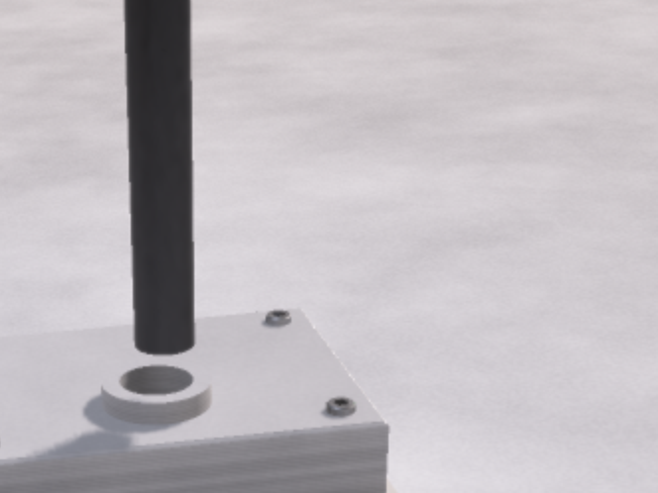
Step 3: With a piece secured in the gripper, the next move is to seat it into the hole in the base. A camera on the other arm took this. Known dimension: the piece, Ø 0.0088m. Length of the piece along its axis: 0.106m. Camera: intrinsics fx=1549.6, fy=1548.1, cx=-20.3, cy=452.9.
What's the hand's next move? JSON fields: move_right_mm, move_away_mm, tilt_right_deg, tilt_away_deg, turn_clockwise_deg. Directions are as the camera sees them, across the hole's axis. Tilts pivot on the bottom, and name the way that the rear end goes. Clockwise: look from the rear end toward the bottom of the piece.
{"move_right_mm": -1.4, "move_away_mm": 5.0, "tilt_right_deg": 0, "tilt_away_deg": 0, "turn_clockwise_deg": 0}
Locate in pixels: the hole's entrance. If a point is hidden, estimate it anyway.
(156, 380)
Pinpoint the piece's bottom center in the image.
(164, 343)
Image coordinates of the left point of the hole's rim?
(119, 381)
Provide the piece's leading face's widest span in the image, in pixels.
60
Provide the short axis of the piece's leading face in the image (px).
23
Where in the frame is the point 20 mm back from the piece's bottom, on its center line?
(161, 211)
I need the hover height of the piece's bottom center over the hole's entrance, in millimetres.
7.9
